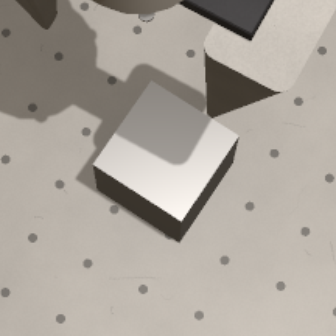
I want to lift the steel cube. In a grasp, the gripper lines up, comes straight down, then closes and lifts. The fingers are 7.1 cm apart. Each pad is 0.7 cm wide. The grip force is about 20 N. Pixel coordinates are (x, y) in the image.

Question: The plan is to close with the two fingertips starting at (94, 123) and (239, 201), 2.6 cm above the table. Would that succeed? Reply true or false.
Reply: true
